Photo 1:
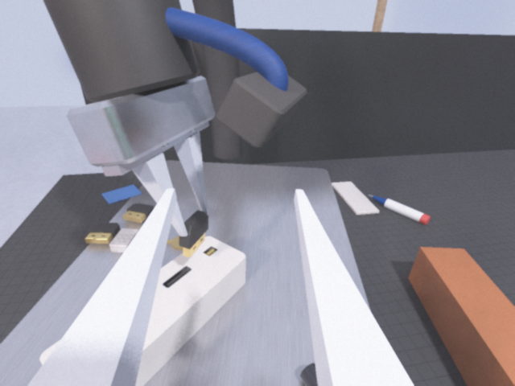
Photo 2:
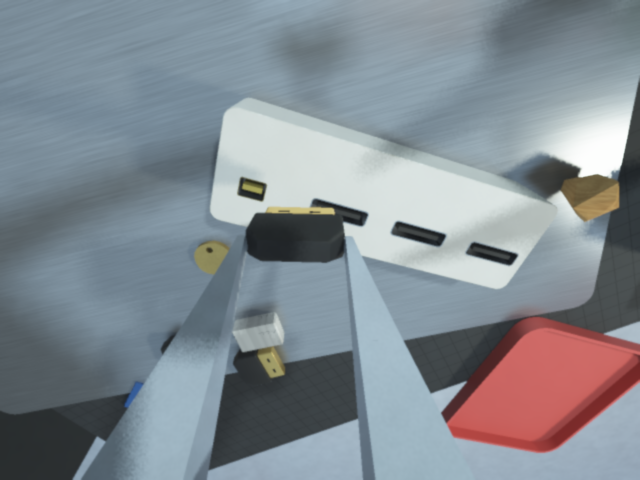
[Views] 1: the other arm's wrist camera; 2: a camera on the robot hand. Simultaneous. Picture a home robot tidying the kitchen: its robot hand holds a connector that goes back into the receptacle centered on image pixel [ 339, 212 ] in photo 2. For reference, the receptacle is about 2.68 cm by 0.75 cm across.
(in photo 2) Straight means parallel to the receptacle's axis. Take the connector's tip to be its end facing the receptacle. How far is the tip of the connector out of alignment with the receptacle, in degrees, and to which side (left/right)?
2 degrees, right

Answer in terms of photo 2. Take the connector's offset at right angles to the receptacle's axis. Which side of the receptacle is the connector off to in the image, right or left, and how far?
Left, 16.4 mm

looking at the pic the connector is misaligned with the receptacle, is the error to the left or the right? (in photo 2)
to the left

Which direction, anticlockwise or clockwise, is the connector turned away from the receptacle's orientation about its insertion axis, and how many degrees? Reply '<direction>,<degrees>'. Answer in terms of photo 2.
anticlockwise,16

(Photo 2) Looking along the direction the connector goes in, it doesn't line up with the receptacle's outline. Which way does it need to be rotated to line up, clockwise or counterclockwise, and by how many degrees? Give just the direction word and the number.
clockwise 16

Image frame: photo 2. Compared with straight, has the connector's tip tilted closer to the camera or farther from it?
Farther from the camera.

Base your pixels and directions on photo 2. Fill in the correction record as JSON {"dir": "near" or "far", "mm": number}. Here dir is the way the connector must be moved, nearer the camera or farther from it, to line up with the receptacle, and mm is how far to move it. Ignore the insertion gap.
{"dir": "far", "mm": 9.8}

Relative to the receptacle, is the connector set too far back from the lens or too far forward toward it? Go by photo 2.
Too far forward toward the lens, 9.8 mm.
